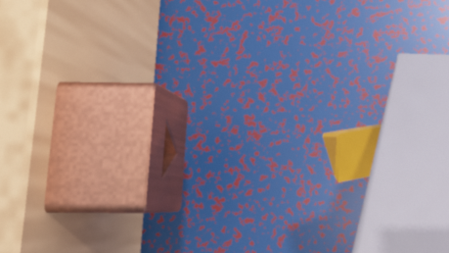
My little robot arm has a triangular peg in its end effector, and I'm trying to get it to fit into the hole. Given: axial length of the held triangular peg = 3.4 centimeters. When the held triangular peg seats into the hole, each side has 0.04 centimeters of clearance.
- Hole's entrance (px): (169, 151)
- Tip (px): (331, 150)
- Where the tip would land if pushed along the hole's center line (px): (148, 148)
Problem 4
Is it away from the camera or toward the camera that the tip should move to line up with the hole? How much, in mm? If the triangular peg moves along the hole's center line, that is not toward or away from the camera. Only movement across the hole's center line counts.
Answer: Away, 14.4 mm
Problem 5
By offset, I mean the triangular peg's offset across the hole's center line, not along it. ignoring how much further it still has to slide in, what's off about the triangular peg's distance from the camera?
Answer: it's too close
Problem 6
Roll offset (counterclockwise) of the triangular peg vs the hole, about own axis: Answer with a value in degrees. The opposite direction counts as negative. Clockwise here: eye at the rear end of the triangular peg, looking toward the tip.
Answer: 37
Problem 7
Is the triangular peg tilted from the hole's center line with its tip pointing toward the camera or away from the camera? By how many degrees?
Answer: Toward, 21°
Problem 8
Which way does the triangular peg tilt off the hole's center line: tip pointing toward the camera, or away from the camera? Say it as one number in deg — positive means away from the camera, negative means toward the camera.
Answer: -21
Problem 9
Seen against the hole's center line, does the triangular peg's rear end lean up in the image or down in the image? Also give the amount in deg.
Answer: Up, 10°
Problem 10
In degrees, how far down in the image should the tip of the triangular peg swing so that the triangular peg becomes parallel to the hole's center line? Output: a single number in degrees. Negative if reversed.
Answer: -10
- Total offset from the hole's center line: 14.4 mm
